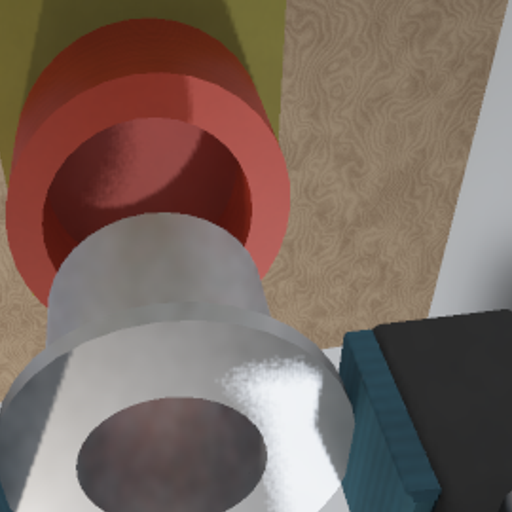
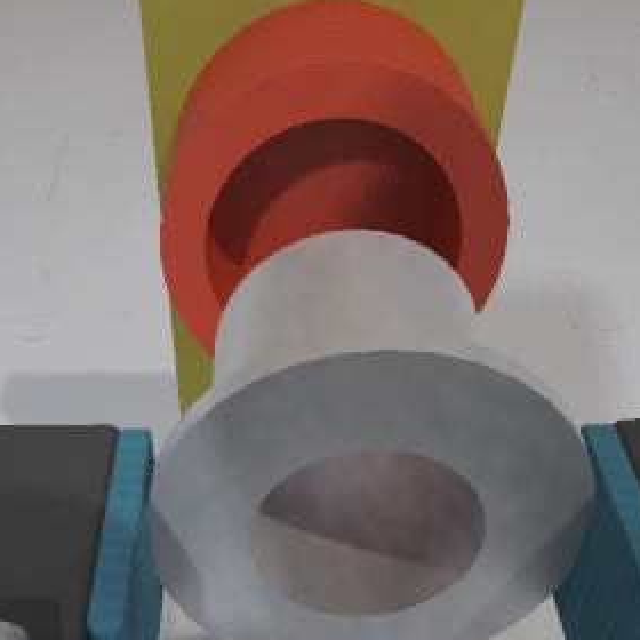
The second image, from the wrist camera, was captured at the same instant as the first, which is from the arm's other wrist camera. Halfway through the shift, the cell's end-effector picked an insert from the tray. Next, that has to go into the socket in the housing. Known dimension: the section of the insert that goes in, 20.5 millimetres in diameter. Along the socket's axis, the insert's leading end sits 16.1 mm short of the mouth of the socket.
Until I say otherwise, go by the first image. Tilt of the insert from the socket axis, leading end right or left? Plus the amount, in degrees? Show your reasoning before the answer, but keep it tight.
Leading end at (154, 313)
20 mm back along its center line: (170, 466)
If it were straight, that would be at (170, 465)
The difference has a component of 0.0 px left
At about 12.95 px/mm, that's 0.0 / 12.95 = 0.0 mm
Its rear end leans asin(0.0 / 20) = 0° that way
So: 0°
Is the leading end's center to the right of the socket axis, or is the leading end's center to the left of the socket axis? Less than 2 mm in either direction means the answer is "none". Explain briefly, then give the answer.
Leading end at (154, 313), socket at (146, 226)
Gap along the axis ≈ 16.1 mm
Pushed straight in, it lands at (144, 227)
Its miss has a component of 1.5 px left
Scale that way ≈ 9.12 px/mm
Offset = 1.5 / 9.12 = 0.2 mm
So: none
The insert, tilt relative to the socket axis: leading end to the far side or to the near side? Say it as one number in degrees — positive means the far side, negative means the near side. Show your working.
If it were straight, the insert would be seen about 35° from end-on
It's seen about 36° from end-on
Its rear end leans 36 - 35 = 1° to the far side, so its leading end points to the near side
So: -1
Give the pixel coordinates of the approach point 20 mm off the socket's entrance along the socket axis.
(158, 337)
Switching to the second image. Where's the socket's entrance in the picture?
(332, 254)
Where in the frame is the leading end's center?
(345, 357)
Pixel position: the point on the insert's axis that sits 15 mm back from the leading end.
(359, 485)
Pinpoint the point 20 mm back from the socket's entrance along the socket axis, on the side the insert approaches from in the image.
(346, 386)
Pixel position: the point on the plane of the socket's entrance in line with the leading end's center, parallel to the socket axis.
(334, 254)
